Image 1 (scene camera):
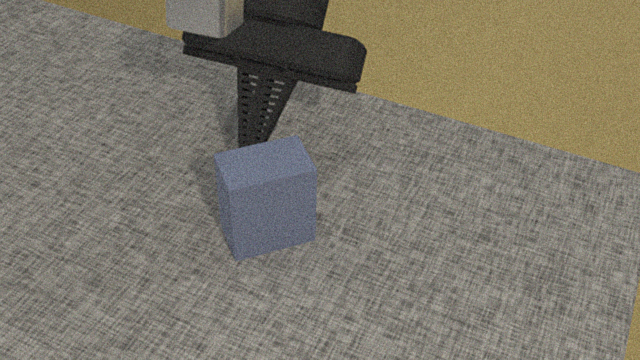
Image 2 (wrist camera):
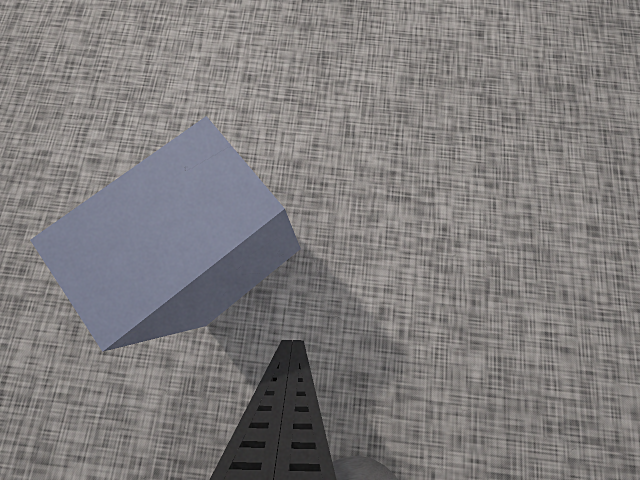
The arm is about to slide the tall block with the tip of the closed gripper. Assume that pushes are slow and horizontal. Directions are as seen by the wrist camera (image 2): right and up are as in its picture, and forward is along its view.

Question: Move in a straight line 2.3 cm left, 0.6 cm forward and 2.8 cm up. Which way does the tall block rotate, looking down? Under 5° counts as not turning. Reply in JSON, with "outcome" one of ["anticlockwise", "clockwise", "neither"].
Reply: {"outcome": "neither"}
